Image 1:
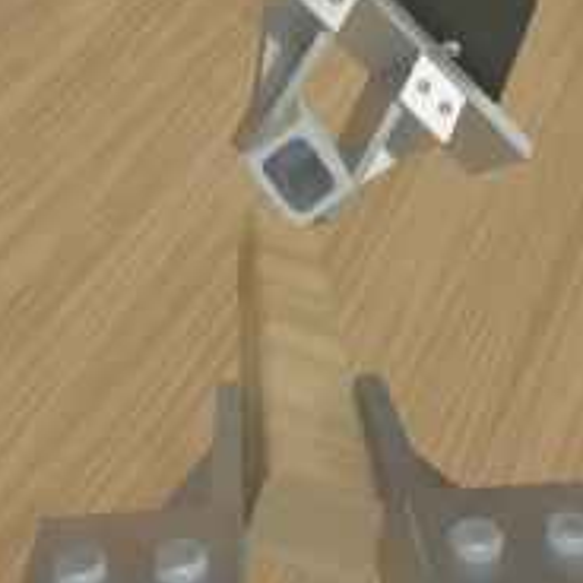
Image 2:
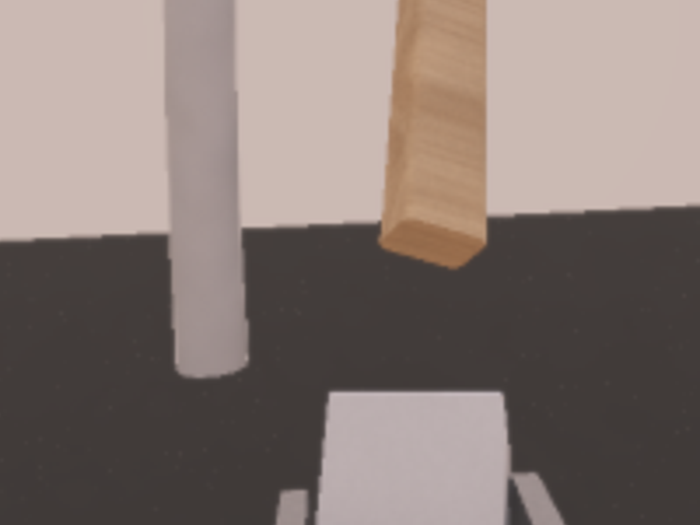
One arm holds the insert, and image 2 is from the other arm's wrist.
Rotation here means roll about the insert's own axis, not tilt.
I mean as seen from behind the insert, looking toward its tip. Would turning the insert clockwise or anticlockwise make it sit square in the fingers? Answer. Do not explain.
Anticlockwise
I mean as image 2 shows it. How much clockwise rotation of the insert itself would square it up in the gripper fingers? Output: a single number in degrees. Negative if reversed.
22
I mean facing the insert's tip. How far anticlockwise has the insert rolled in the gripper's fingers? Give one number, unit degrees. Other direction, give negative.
22
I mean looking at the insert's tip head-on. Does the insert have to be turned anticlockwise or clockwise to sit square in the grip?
Clockwise
